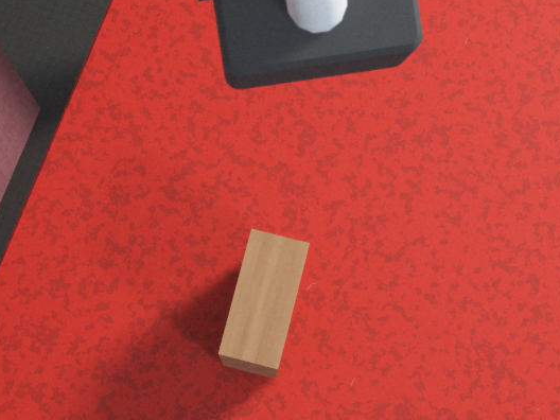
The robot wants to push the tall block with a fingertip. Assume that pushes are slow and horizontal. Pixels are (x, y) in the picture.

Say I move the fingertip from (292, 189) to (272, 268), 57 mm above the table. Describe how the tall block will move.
It slides along with almost no turn.
